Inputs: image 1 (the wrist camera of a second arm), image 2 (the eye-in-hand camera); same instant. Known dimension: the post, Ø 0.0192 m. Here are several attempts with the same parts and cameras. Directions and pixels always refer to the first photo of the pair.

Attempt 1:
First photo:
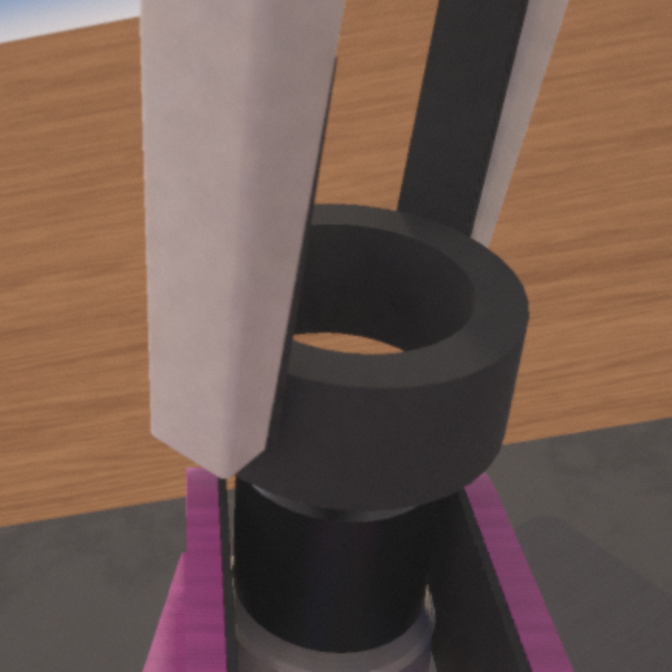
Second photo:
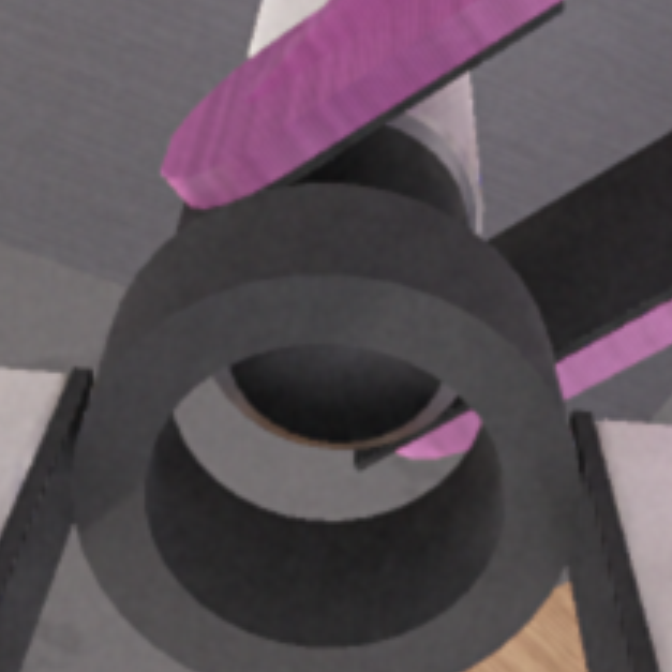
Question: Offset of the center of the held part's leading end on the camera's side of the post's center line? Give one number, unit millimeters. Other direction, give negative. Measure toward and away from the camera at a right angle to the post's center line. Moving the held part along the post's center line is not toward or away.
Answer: -0.6
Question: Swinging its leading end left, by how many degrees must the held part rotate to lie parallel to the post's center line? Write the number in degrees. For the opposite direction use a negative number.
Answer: -1
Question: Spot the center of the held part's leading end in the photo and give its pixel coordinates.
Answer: (339, 398)
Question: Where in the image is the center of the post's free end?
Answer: (339, 434)
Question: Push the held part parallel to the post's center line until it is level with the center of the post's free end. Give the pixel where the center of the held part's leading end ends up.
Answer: (336, 429)

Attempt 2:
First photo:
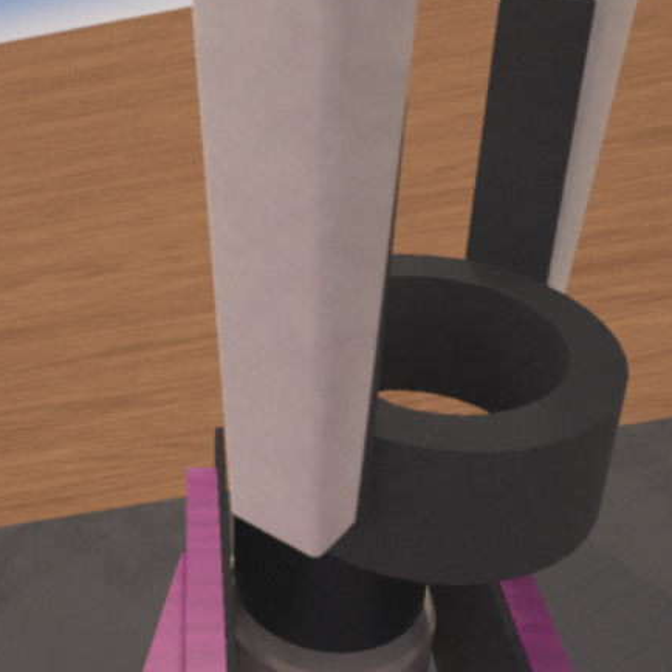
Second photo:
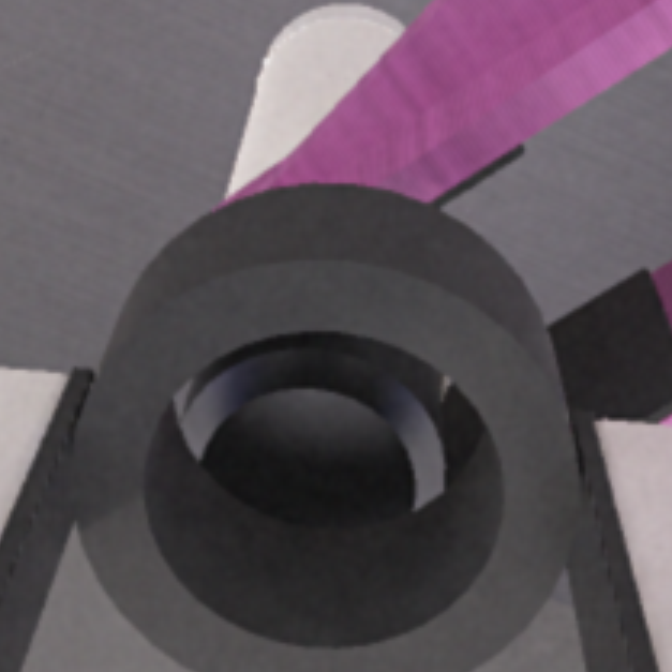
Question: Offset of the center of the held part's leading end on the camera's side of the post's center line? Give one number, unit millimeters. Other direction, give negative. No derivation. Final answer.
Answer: 4.9
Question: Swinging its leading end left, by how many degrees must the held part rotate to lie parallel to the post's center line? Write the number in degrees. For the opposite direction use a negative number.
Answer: 0
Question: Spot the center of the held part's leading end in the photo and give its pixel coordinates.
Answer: (419, 460)
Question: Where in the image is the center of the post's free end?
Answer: (339, 434)
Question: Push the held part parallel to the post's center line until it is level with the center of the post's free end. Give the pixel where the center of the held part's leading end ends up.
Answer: (417, 479)

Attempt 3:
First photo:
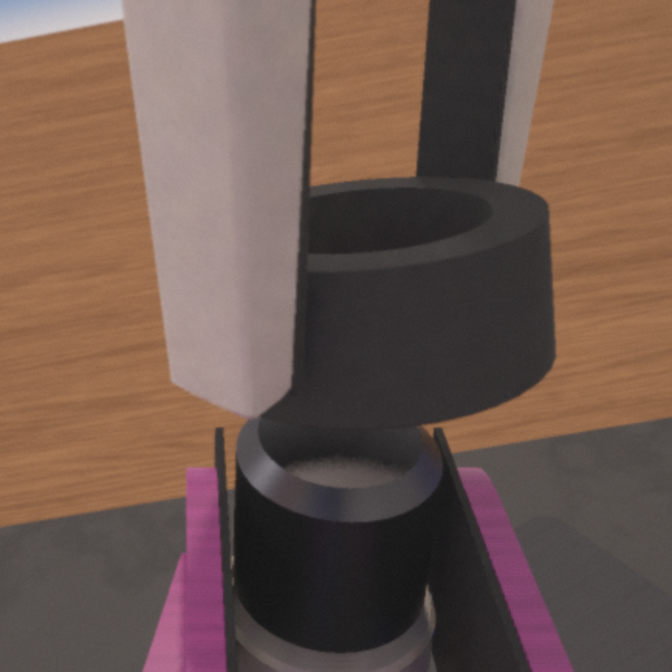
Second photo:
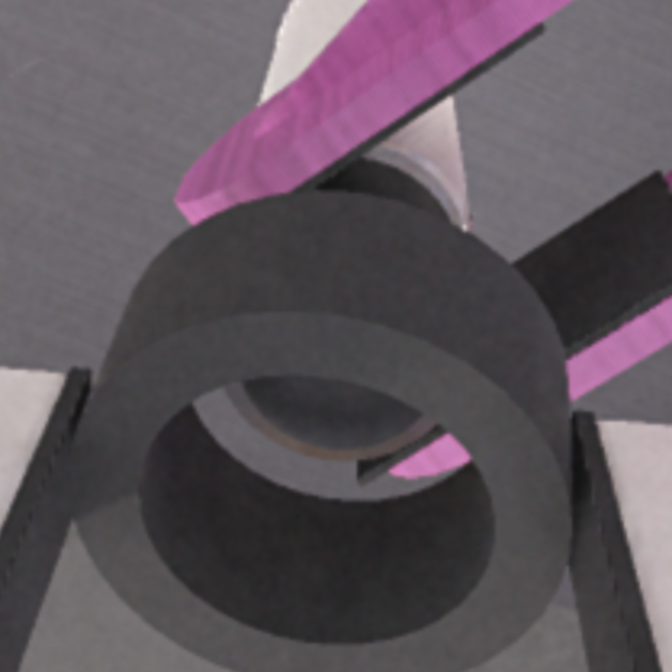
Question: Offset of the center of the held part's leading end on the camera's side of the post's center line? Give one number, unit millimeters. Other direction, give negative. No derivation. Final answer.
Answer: 1.5
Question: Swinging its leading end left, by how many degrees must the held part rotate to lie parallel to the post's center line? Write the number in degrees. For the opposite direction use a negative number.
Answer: 10
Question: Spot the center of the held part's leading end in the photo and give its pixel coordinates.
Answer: (376, 355)
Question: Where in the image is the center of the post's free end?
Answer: (339, 434)
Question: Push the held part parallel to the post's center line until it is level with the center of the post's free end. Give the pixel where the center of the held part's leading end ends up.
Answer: (367, 447)

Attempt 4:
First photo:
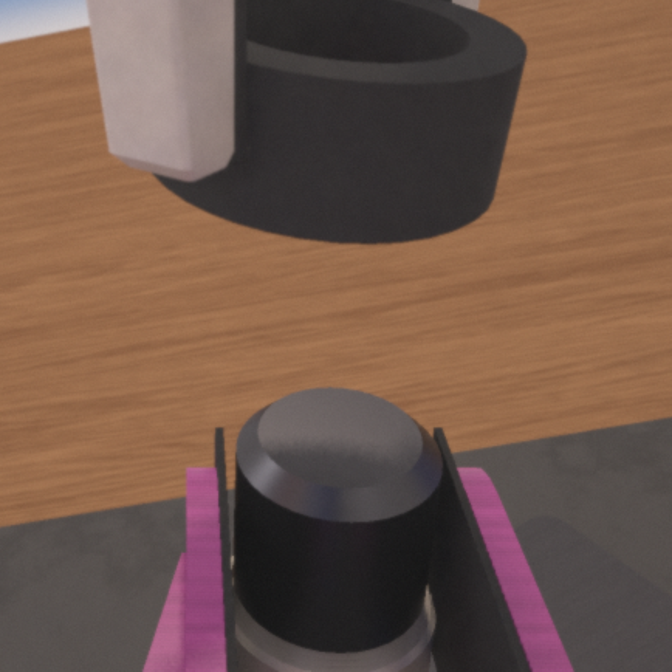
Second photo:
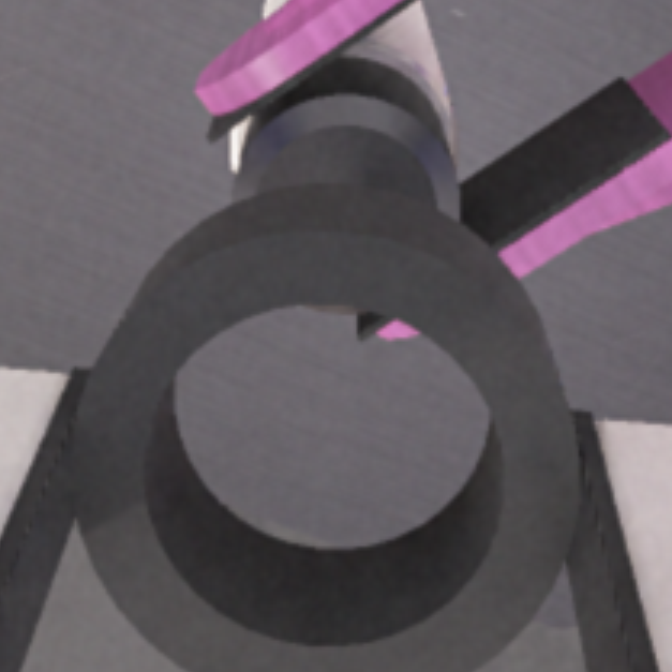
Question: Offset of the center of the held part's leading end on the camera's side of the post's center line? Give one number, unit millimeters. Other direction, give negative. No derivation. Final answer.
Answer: -2.9
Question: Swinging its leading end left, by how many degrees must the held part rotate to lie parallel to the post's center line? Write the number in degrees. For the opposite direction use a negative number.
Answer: -4
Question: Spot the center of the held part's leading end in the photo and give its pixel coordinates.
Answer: (316, 165)
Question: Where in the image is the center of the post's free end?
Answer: (339, 434)
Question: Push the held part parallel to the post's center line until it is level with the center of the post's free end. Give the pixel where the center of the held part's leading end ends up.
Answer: (301, 412)
